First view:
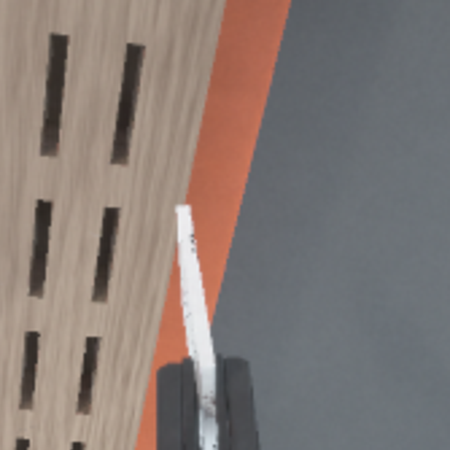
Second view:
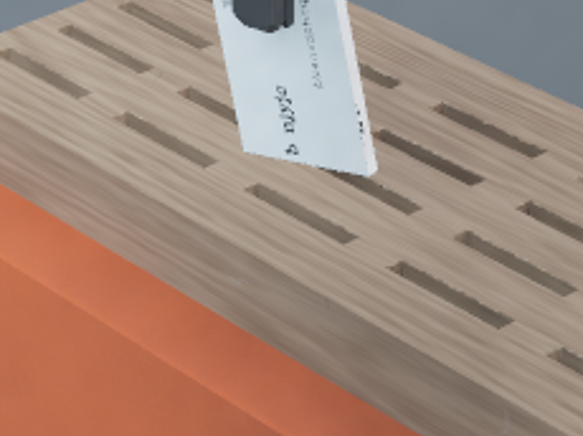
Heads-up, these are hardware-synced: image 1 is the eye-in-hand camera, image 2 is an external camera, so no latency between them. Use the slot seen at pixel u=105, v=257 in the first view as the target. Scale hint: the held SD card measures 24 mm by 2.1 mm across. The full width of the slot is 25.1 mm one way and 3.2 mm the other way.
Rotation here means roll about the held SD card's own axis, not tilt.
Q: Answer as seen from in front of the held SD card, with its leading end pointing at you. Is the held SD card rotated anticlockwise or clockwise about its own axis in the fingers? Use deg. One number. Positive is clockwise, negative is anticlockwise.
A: -3.5
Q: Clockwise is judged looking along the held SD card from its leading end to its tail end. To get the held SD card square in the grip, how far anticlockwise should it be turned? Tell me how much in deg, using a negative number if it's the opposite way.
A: -3.5
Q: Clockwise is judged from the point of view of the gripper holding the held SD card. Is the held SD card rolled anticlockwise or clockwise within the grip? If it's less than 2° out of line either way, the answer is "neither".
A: clockwise
